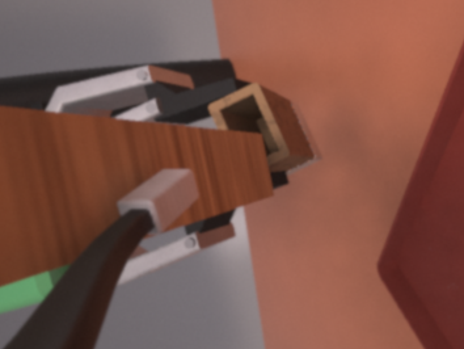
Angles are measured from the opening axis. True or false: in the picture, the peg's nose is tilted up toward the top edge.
True
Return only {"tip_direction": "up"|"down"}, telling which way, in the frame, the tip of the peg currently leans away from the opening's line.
{"tip_direction": "up"}
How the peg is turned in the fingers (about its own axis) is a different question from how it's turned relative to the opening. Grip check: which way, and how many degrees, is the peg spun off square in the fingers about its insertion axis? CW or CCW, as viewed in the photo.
CCW 10.2°
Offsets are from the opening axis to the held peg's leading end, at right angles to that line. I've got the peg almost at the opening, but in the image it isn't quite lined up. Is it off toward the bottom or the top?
bottom
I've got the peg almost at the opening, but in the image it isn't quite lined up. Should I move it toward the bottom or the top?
top
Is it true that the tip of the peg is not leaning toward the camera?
Yes
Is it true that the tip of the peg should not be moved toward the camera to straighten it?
No
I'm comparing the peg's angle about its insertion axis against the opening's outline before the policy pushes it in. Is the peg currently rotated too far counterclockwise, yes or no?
No.
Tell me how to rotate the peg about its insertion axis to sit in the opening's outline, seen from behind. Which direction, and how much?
Counterclockwise, 14.5 degrees
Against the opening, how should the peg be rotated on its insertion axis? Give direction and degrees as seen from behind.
Anticlockwise 14.5°
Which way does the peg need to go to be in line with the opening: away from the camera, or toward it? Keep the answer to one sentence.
It needs to go away from the camera.
